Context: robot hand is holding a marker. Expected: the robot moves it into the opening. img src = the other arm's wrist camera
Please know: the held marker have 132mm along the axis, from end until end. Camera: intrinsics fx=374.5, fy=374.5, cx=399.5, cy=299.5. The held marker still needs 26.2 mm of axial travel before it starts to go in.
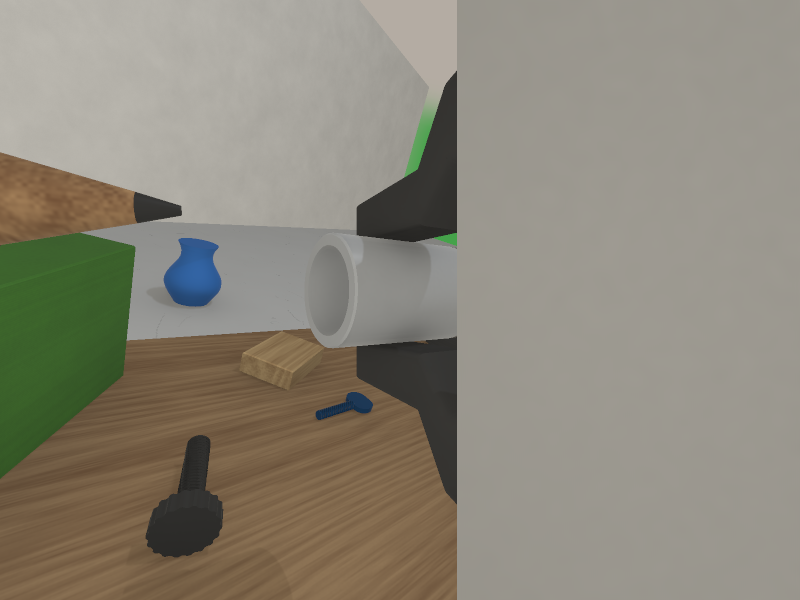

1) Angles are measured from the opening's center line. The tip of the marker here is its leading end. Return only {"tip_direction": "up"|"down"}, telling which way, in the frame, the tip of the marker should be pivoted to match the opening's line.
{"tip_direction": "down"}
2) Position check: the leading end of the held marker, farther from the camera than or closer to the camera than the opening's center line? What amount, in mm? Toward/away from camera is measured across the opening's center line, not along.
Farther, 2.5 mm
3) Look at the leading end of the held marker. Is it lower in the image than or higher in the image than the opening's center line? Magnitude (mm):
Higher, 12.8 mm
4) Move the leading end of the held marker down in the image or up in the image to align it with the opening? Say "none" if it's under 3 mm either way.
Down
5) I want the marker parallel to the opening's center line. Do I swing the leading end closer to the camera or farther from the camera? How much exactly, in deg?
Farther, 12 degrees
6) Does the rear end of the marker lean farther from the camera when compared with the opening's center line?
Yes
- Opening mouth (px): x=326, y=290
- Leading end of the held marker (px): x=181, y=210
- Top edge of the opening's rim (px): x=329, y=245
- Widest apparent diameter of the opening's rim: 91 px
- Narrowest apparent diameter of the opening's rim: 41 px
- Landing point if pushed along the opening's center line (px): x=324, y=228
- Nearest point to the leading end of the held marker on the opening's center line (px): x=182, y=288
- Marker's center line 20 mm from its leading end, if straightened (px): x=11, y=189
